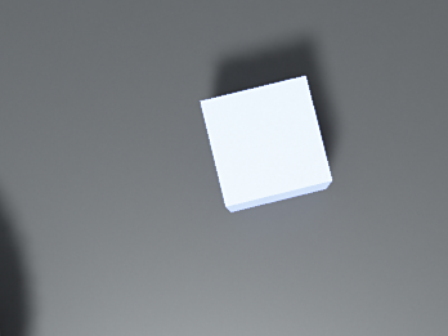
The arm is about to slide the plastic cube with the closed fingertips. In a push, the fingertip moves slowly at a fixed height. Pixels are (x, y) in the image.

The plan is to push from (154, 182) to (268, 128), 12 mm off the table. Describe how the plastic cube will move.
It slides, and turns clockwise by about 25° (seen from above).
